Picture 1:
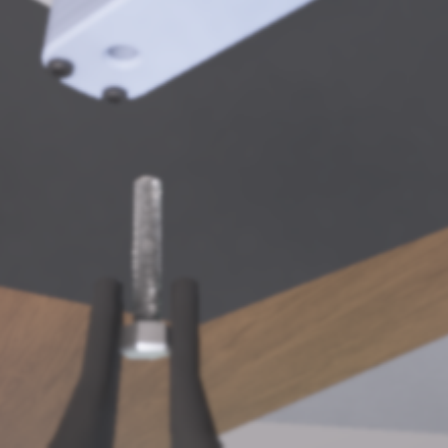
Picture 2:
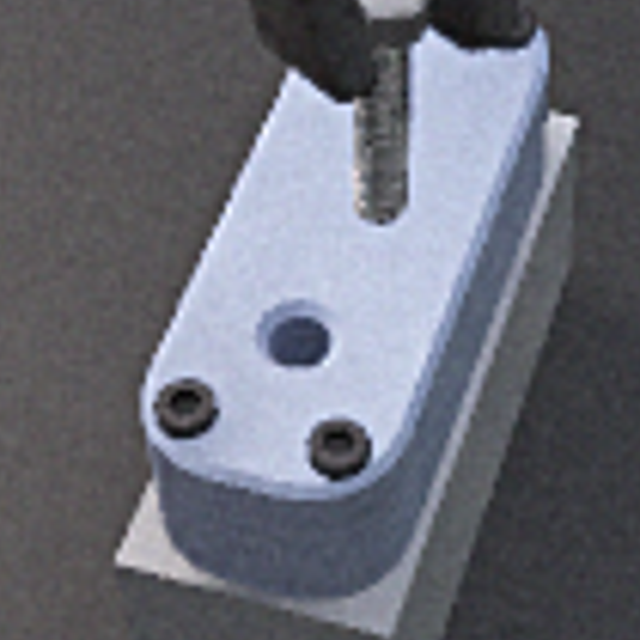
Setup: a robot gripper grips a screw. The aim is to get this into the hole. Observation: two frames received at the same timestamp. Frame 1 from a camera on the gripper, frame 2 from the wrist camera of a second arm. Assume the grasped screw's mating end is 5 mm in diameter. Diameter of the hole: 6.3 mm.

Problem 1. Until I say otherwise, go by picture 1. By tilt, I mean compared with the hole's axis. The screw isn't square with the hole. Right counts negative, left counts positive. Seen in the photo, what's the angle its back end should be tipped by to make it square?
2°
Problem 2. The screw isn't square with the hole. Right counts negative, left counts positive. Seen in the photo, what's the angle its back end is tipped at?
-2°
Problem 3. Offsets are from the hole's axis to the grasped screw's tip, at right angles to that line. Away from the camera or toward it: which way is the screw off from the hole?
away
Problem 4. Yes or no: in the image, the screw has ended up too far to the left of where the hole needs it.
No
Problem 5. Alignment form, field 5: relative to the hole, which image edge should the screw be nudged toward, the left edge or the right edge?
Left edge
